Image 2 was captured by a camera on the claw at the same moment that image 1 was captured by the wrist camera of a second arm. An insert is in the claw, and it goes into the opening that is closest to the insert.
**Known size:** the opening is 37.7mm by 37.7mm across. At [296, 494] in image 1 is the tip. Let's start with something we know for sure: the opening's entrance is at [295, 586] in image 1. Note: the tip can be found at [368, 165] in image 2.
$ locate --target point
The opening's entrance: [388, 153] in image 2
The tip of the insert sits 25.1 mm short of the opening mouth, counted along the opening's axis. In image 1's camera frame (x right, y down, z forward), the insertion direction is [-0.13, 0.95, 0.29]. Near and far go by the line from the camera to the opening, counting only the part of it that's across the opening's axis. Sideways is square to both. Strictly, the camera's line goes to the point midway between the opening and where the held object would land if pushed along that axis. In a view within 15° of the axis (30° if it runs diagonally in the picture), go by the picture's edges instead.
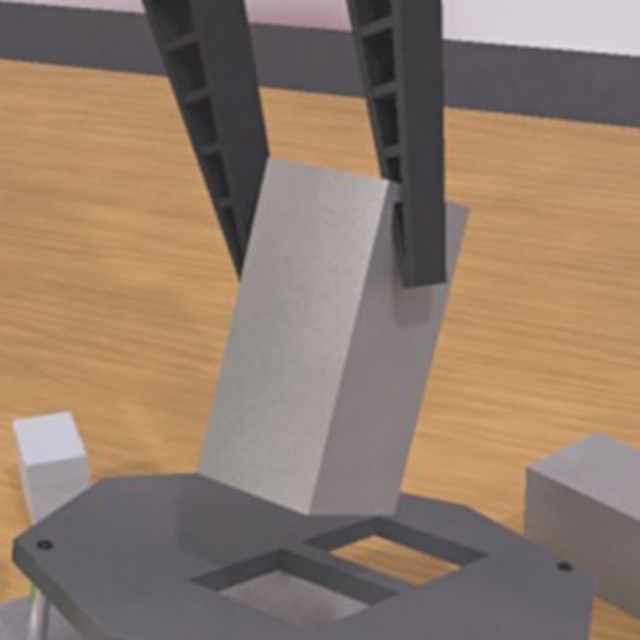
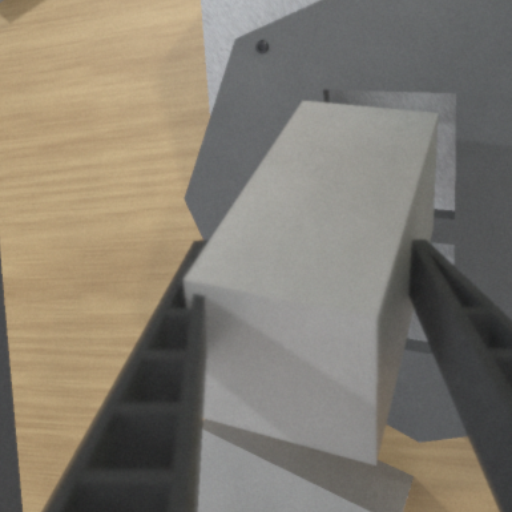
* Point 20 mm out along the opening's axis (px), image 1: [306, 509]
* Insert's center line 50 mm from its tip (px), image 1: [346, 287]
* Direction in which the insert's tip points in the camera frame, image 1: [-0.23, 0.96, 0.14]
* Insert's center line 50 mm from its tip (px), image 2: [317, 286]
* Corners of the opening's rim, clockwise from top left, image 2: [323, 89], [456, 93], [454, 219], [327, 207]
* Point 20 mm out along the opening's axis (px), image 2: [374, 177]
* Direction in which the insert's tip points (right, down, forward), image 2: [0.37, -0.43, 0.82]
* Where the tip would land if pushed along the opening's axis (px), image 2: [386, 136]
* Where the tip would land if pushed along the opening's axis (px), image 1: [283, 592]
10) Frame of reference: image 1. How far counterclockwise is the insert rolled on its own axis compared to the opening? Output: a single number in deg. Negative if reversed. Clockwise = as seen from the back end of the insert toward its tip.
-3
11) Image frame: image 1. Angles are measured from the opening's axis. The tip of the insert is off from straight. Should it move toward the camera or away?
away
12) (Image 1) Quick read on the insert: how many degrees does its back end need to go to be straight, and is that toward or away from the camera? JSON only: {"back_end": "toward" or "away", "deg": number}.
{"back_end": "toward", "deg": 8}
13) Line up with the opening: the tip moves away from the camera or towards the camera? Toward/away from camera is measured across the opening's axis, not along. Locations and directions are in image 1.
Away
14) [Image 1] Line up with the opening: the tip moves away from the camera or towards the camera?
Away
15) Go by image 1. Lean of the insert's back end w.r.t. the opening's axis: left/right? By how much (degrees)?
Right, 6°
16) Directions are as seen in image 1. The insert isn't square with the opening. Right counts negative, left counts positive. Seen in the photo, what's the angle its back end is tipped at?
-6°
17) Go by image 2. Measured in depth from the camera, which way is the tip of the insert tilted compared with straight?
Toward the camera
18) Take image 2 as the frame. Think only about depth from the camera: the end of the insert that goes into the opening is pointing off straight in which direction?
Toward the camera
